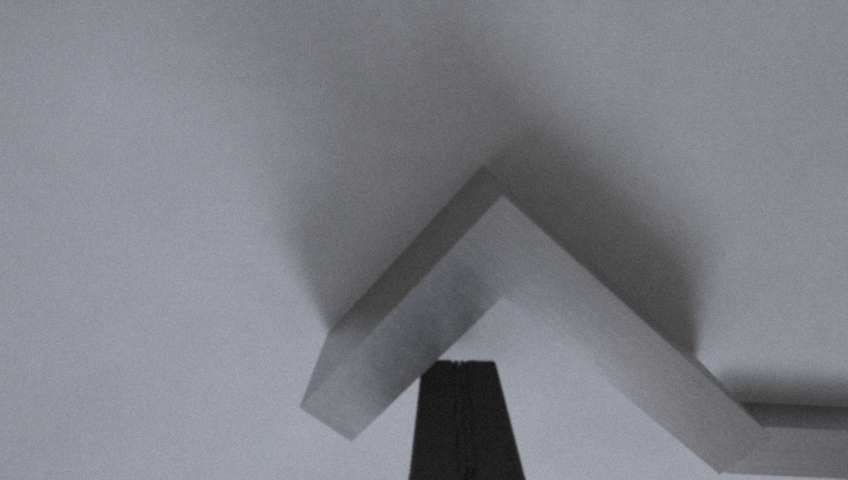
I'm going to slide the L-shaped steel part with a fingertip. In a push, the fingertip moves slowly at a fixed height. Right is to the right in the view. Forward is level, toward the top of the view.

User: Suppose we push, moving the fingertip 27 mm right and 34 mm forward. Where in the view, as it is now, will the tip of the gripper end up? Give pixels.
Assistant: (578, 264)

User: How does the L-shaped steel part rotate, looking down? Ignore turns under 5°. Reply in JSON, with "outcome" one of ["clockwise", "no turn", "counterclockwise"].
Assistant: {"outcome": "no turn"}

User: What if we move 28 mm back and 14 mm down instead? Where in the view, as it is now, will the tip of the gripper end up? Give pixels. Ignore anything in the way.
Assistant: (451, 433)

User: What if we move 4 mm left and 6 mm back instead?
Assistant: (440, 406)

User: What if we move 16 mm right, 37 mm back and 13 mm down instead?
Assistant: (503, 457)
